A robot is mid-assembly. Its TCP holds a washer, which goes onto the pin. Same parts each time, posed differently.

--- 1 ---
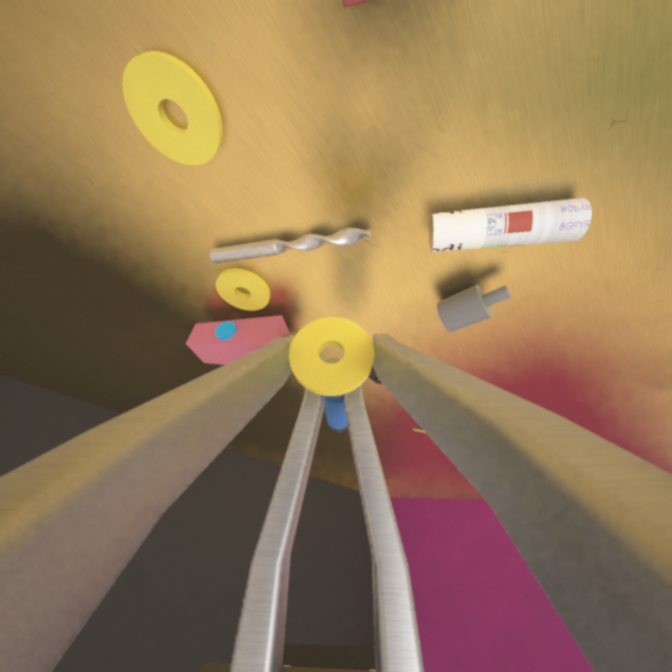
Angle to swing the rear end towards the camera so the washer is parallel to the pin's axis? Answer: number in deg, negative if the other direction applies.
0.3

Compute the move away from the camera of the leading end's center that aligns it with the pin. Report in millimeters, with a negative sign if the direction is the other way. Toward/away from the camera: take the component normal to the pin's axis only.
-0.1
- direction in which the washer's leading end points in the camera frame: [0.04, 0.53, 0.85]
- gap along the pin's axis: 11.9 mm

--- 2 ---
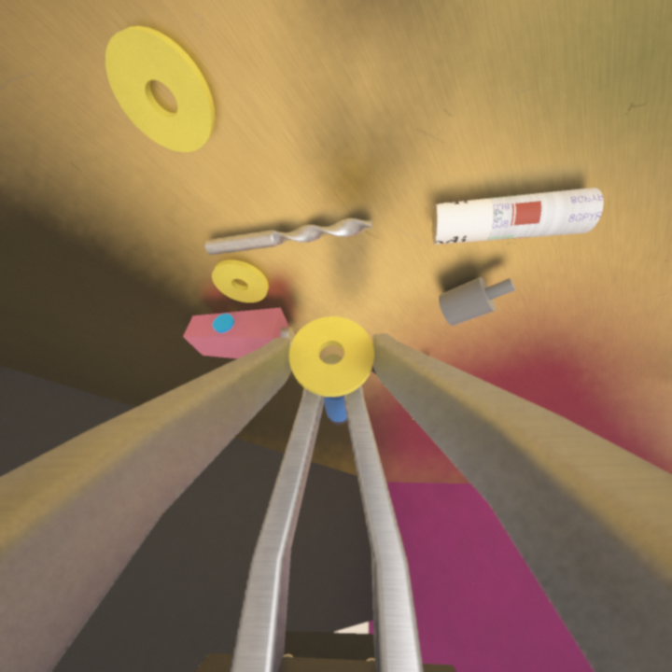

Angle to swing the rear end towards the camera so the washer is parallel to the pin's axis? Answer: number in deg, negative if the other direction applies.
0.0

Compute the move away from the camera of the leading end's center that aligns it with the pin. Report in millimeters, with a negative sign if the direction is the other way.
0.0

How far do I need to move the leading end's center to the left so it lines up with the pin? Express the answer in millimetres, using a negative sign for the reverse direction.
0.0
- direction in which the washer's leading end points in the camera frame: [0.04, 0.48, 0.88]
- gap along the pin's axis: 8.7 mm

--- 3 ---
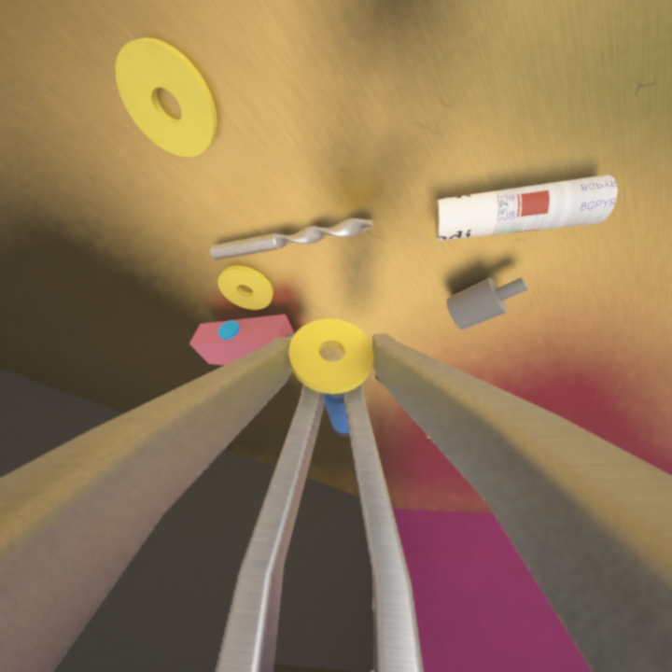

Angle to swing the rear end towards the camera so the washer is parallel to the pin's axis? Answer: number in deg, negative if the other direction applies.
3.0

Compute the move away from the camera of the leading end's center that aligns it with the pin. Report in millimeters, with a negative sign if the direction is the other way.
-2.1
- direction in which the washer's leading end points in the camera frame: [-0.09, 0.61, 0.78]
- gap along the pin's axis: 3.7 mm

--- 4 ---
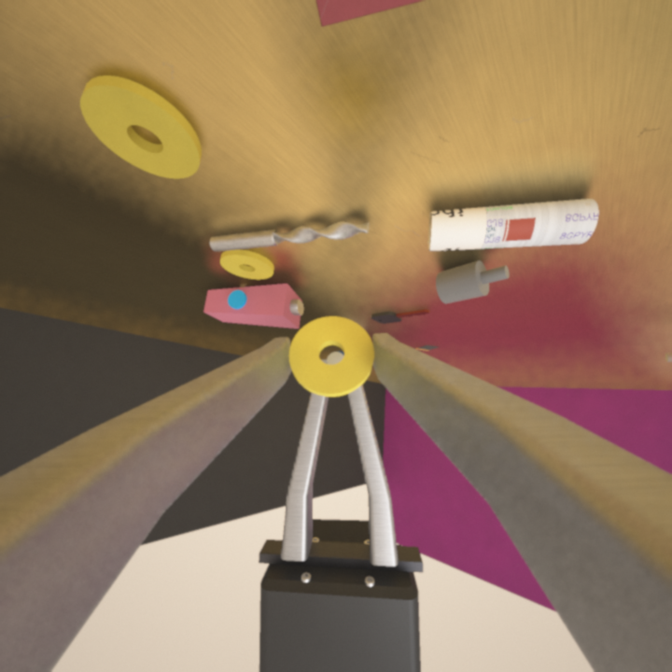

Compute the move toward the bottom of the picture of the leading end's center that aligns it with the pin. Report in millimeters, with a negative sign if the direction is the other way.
-0.4

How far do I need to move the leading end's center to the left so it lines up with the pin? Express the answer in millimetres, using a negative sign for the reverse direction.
1.4
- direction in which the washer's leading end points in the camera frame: [0.04, 0.48, 0.88]

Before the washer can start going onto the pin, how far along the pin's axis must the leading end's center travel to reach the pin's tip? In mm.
Hard to tell from nearly end-on: probably 29 to 47 mm. A side view would help.

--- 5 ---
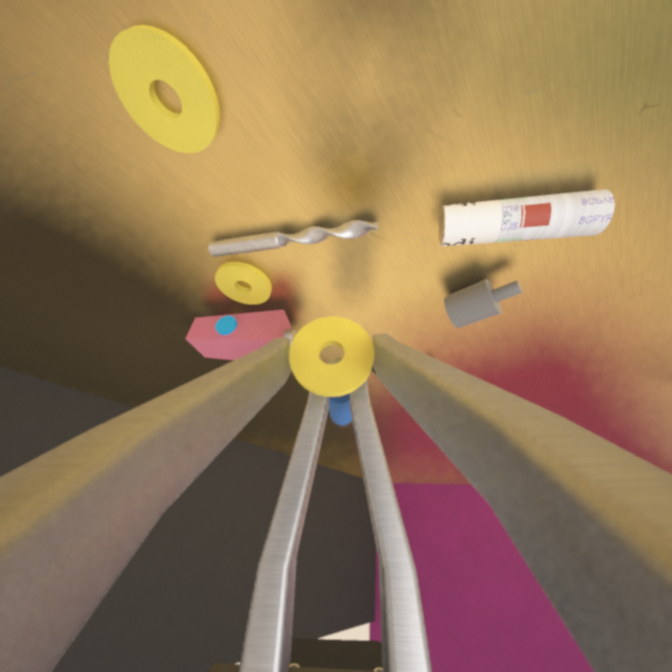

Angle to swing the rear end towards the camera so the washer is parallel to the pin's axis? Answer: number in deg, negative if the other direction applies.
0.0

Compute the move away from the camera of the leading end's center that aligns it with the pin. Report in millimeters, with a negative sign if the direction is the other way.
-2.6

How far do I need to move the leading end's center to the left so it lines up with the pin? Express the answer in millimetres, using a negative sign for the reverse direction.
-2.6
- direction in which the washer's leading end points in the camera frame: [0.04, 0.48, 0.88]
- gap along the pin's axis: 8.0 mm

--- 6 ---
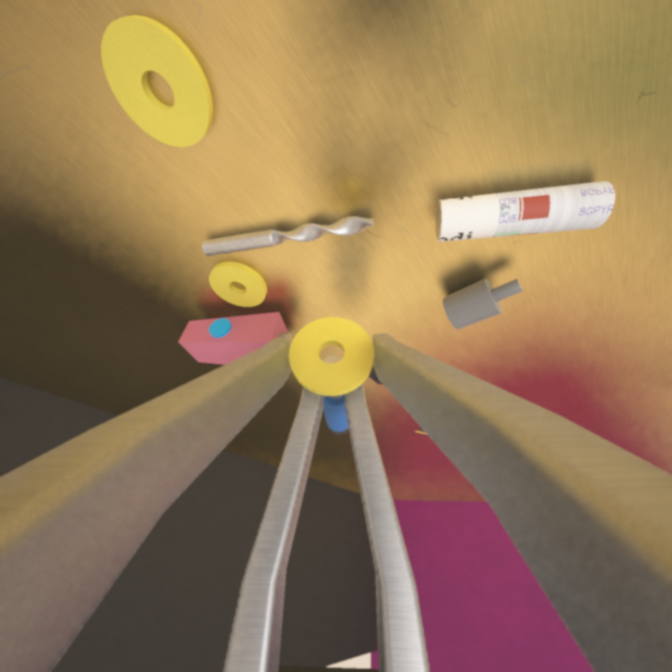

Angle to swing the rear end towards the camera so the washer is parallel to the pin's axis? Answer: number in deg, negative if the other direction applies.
0.0

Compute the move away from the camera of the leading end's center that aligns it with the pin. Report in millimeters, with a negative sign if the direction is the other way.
-3.8
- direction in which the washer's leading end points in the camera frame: [0.04, 0.52, 0.85]
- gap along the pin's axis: 2.2 mm

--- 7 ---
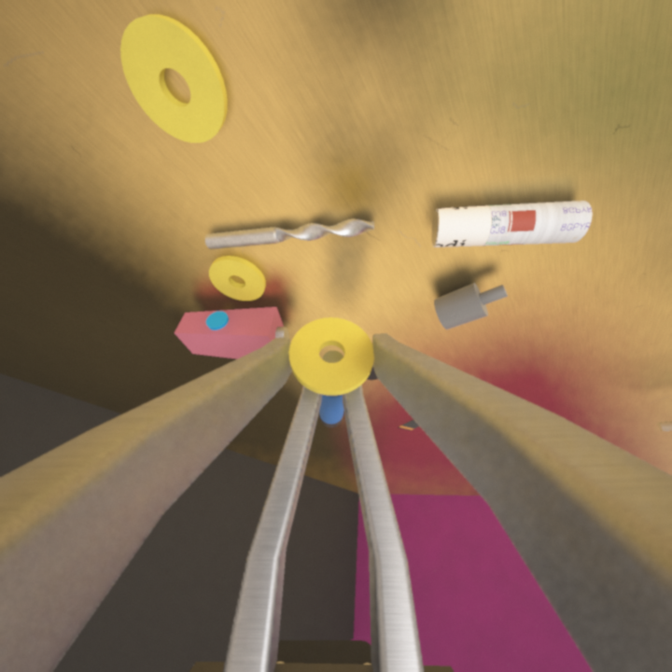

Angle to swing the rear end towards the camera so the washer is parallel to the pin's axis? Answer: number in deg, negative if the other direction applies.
2.5

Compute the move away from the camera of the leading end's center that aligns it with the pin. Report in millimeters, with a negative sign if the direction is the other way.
1.9

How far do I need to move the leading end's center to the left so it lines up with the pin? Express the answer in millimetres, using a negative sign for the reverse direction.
-0.9
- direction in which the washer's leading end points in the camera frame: [-0.05, 0.55, 0.83]
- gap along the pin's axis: 7.8 mm
